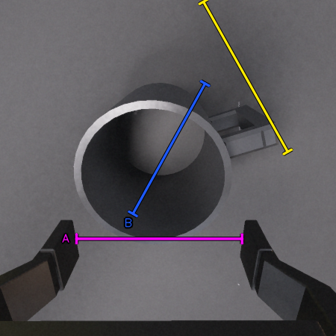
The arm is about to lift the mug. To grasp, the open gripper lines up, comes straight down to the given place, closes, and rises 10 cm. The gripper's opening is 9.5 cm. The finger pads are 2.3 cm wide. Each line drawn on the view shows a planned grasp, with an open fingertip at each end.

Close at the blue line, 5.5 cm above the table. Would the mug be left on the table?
No.
